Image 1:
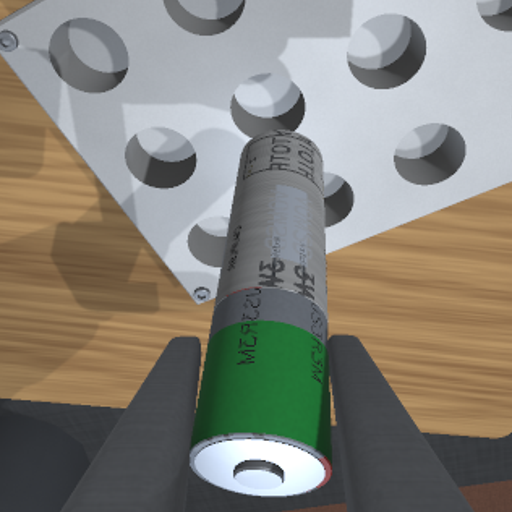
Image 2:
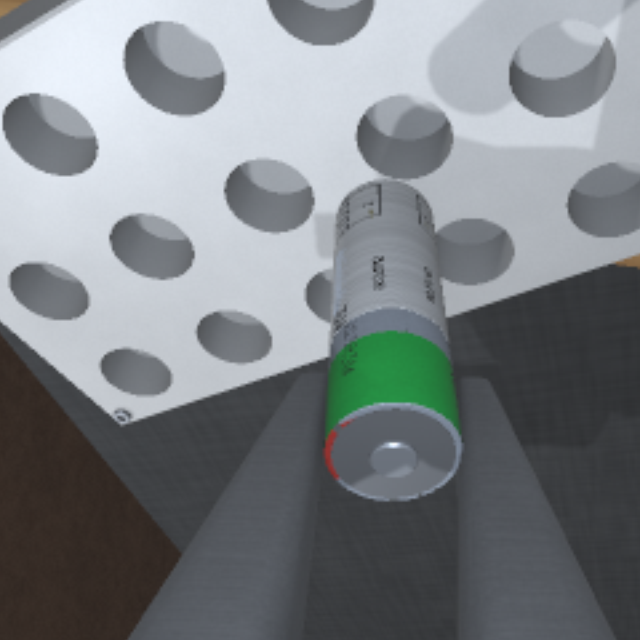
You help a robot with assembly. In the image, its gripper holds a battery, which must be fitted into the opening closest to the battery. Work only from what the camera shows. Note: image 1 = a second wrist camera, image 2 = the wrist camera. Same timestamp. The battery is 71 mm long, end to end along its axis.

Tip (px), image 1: (281, 162)
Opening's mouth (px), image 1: (267, 108)
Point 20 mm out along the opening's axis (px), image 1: (268, 139)
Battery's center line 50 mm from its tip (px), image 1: (268, 342)
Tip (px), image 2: (384, 223)
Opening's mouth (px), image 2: (404, 138)
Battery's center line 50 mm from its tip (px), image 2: (390, 371)
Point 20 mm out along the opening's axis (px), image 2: (400, 188)
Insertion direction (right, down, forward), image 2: [0.07, -0.74, 0.67]
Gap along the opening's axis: 32.4 mm
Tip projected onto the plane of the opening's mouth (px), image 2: (392, 138)
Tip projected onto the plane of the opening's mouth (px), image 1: (277, 108)
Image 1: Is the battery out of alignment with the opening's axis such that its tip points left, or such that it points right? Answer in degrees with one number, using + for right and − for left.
5
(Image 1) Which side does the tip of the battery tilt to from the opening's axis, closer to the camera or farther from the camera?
Closer
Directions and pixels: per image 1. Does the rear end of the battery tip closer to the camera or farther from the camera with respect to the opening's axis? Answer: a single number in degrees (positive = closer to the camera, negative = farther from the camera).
-8
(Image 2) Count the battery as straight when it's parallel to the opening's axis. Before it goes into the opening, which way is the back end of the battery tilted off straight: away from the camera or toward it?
The back end is tilted 9° toward the camera.
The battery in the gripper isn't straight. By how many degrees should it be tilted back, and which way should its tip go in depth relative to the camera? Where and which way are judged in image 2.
9°, tip toward the camera
